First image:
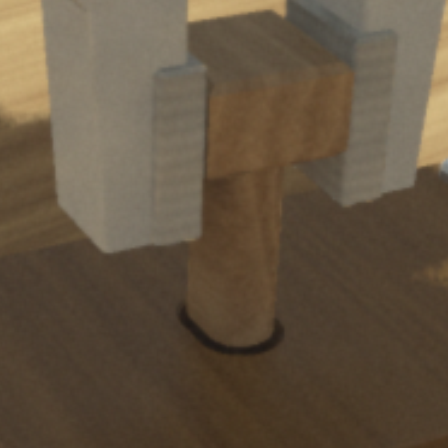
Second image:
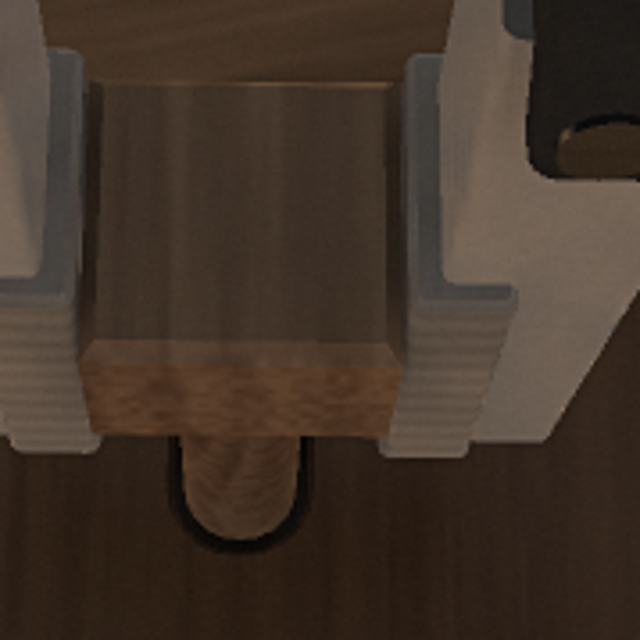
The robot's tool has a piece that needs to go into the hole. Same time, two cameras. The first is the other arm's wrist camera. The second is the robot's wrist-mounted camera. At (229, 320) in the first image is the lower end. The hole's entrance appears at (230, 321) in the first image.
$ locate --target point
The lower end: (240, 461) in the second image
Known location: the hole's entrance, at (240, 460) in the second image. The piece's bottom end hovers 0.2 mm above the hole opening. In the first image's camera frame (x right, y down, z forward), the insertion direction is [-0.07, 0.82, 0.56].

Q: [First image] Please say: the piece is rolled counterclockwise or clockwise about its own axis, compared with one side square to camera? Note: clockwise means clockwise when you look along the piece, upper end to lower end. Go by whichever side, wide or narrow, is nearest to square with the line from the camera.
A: counterclockwise
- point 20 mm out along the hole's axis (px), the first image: (237, 179)
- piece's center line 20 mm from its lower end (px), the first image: (237, 177)
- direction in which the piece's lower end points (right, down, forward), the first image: [-0.07, 0.83, 0.56]
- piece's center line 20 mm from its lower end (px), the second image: (241, 345)
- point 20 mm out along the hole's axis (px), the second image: (242, 344)
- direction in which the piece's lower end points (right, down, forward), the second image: [0.00, 0.26, 0.97]
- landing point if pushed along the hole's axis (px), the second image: (240, 462)
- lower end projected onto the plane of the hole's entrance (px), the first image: (229, 321)
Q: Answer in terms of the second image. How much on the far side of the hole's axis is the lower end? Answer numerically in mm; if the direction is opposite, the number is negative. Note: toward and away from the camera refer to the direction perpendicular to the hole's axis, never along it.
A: -0.2
